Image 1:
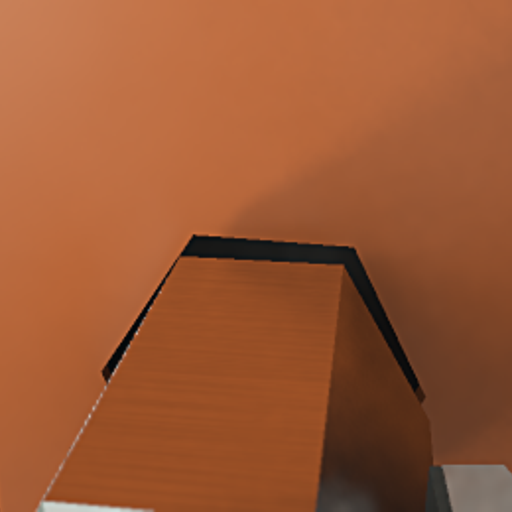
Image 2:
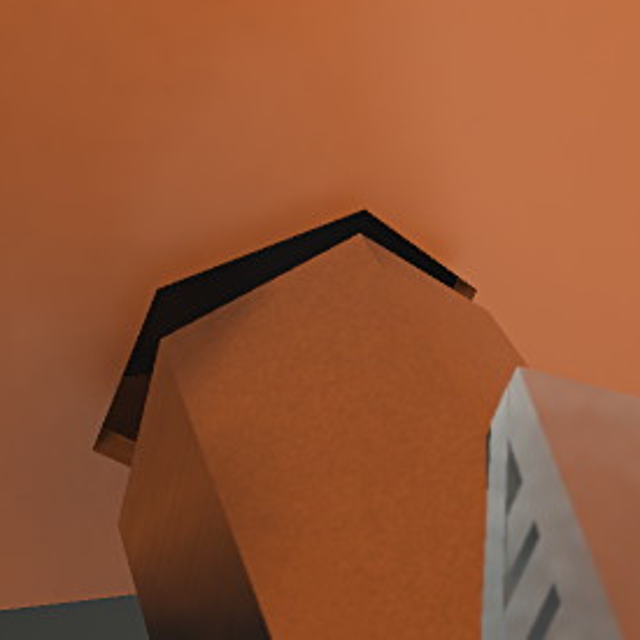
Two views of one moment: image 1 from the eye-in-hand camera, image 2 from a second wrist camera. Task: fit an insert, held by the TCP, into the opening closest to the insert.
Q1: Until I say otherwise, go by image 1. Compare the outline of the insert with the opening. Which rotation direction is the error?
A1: Counterclockwise
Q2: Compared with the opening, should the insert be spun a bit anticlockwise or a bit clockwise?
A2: clockwise
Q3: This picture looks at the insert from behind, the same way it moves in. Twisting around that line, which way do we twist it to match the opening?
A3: Clockwise.
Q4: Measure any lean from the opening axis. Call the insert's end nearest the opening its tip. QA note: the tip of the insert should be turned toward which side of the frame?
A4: Left
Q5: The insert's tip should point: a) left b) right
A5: a
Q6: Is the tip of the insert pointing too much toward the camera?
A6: No
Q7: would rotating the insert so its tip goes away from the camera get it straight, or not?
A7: no
